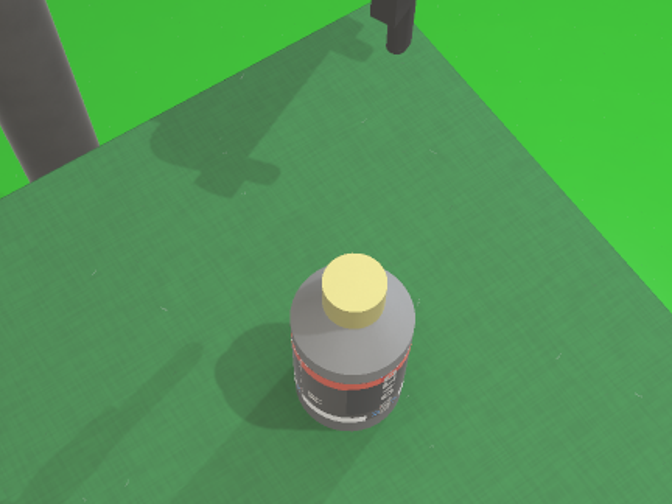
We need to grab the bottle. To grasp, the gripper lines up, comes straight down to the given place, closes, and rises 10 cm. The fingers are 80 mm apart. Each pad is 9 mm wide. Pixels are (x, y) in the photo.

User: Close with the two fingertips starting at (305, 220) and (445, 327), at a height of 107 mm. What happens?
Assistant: A finger catches its edge, and pushes it aside.
